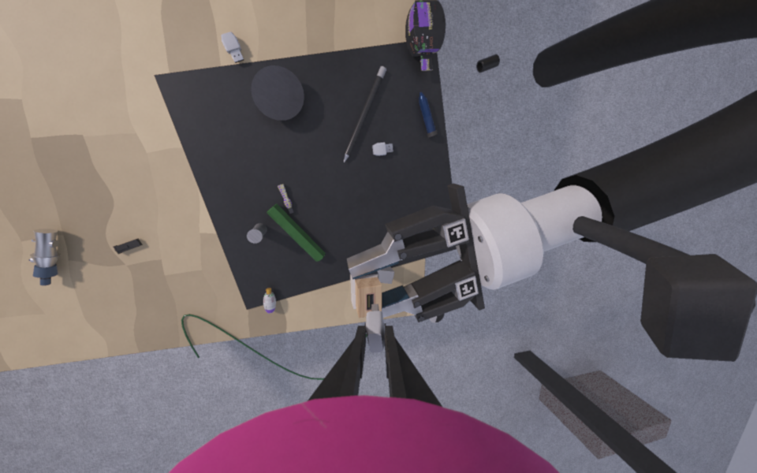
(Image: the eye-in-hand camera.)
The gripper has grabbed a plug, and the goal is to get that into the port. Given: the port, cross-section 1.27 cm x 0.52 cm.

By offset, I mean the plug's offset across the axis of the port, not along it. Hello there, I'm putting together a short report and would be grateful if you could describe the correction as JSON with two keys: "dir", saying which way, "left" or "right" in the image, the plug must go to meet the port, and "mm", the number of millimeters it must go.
{"dir": "left", "mm": 1.1}
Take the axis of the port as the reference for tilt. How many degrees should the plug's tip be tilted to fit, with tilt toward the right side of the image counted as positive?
-14°
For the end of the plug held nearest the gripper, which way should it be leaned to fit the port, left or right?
right
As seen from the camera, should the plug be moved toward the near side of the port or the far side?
near
